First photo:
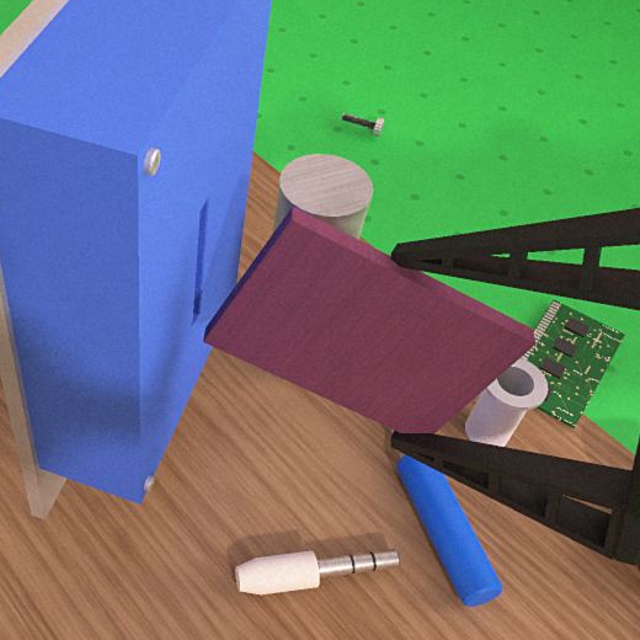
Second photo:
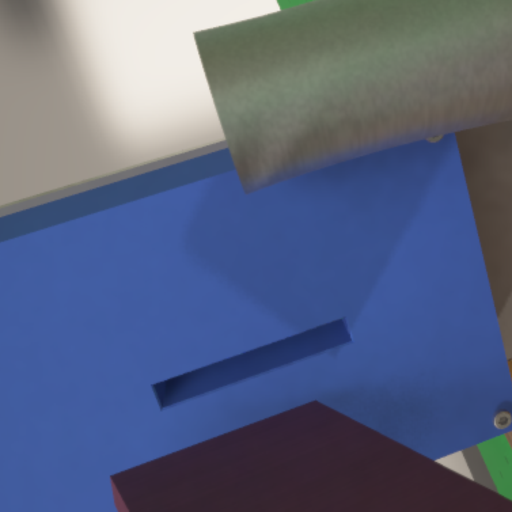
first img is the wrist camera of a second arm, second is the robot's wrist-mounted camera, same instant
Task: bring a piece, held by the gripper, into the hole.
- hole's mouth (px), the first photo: [200, 267]
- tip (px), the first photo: [245, 277]
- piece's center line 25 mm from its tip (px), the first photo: [322, 315]
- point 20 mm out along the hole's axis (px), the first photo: [264, 286]
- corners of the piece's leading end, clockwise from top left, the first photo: [292, 205], [291, 219], [202, 341], [205, 327]
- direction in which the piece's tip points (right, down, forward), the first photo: [-0.89, -0.41, -0.21]
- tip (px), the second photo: [223, 447]
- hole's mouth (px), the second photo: [255, 363]
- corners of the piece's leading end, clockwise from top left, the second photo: [109, 475], [315, 399], [319, 424], [114, 504]
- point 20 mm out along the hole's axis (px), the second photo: [260, 405]
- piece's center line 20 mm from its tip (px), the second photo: [256, 477]
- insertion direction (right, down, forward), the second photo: [-0.19, -0.21, 0.96]
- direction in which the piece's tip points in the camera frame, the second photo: [-0.50, 0.05, 0.86]
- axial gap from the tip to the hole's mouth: 16 mm
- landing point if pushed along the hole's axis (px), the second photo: [222, 410]
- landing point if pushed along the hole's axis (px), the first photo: [190, 261]

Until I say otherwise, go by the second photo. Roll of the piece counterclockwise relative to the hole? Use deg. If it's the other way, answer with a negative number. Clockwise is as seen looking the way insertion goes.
-11

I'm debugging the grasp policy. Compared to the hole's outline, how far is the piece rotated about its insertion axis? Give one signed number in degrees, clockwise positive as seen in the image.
11°

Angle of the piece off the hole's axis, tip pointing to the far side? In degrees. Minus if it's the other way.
14

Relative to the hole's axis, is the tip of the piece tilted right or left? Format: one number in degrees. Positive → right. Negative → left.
-20

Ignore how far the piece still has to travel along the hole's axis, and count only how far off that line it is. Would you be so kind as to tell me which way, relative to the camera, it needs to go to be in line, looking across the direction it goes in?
Toward the camera

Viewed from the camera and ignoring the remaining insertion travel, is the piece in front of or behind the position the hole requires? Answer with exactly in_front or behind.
behind

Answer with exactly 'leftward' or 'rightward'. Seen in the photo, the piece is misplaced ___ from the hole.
leftward

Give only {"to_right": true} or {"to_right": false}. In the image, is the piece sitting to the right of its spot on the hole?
{"to_right": false}
